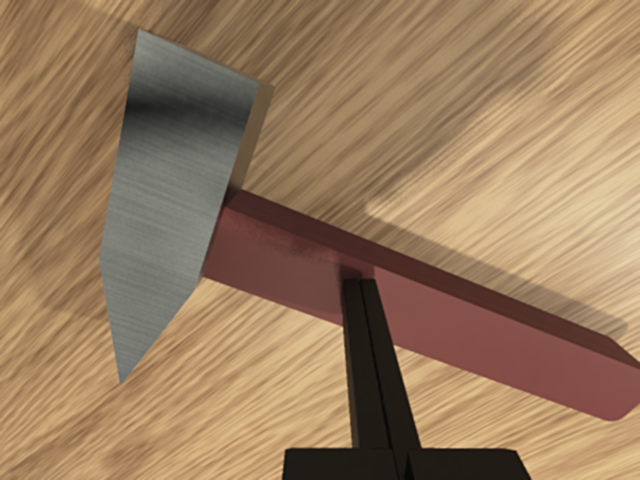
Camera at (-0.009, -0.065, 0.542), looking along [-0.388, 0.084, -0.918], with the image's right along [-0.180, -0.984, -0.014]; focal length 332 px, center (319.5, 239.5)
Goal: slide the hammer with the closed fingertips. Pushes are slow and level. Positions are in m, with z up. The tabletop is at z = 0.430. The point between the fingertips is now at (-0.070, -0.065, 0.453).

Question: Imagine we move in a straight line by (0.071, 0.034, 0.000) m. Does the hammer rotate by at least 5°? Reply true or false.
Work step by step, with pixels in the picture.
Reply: The push goes from (358, 299) to (179, 76).
In the picture, it goes mostly up.
The center of mass is at (207, 219). Projected to the push's height, it's at (197, 229).
The push's line passes right of the center of mass.
Pushing up, right of the center of mass, turns it counterclockwise.
Answer: true
